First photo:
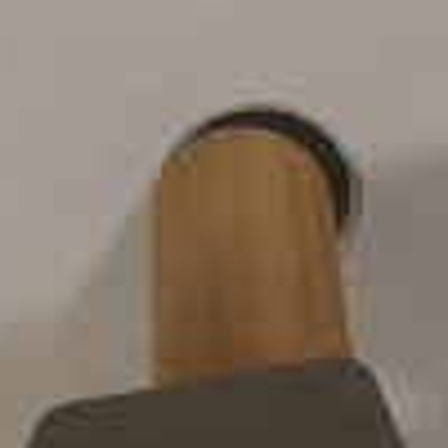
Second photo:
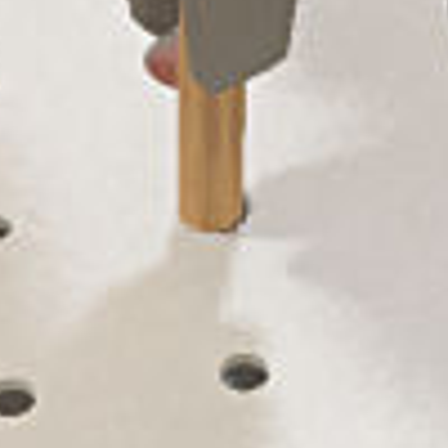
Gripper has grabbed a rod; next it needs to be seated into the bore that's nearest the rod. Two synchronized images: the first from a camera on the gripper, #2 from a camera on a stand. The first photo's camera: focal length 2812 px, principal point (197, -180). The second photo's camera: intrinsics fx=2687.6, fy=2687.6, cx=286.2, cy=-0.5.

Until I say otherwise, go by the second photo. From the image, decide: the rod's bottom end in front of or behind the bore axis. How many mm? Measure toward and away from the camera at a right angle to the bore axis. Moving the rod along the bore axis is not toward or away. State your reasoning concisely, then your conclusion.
The second photo: tip at (209, 208), bore at (215, 206)
The first photo: tip at (241, 210), bore at (259, 200)
Let g be the gap along the axis, d the offset away from the second photo's camera, and s the offset to the right in the second photo
s ≈ -0.5 mm
In the second photo it looks -0.2 mm out along the axis: 0.7 g + 0.71 d = -0.2
In the first photo it looks 0.3 mm out along the axis: 0.39 g - 0.82 d + 0.41 s = 0.3
Solving: g = 0.2 mm, d = -0.5 mm
So: 0.5 mm in front

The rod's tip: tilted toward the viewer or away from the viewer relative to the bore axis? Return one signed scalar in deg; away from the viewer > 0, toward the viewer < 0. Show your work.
Tip at (209, 208)
10 mm back along its center line: (211, 137)
If it were straight, that would be at (208, 135)
The difference has a component of 1.9 px toward the viewer
At about 7.19 px/mm, that's 1.9 / 7.19 = 0.3 mm
Its back end leans asin(0.3 / 10) = 2° that way, so its tip points away from the viewer
So: 2
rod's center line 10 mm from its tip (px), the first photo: (250, 341)
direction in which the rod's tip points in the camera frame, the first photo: [-0.02, -0.30, 0.95]
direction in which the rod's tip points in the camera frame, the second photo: [-0.03, 0.73, 0.68]
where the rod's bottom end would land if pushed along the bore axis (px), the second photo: (209, 209)
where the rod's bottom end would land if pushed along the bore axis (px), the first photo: (241, 207)

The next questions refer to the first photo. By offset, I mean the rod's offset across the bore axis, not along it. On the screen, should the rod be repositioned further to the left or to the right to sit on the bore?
It should be repositioned further to the right.

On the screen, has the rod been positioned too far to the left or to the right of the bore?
It has been positioned too far to the left.
